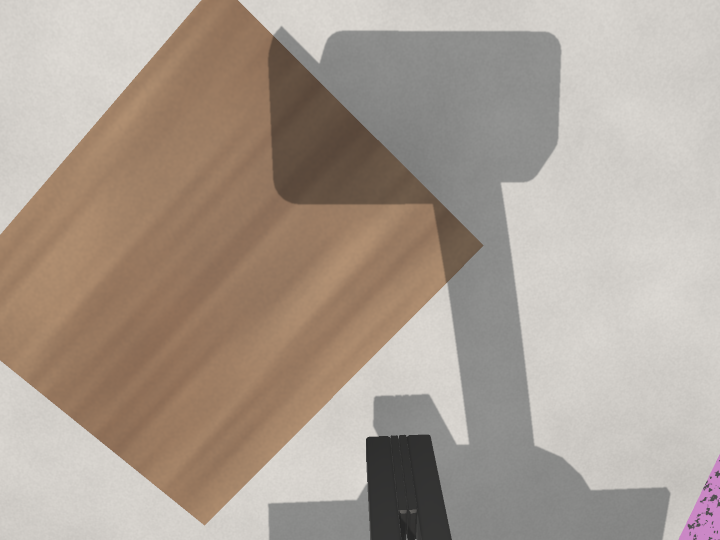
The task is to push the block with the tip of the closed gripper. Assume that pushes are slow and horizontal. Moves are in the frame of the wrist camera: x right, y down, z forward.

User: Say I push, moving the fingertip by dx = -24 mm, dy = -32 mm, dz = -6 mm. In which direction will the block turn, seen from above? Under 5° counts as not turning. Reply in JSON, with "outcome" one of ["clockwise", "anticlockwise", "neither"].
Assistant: {"outcome": "neither"}
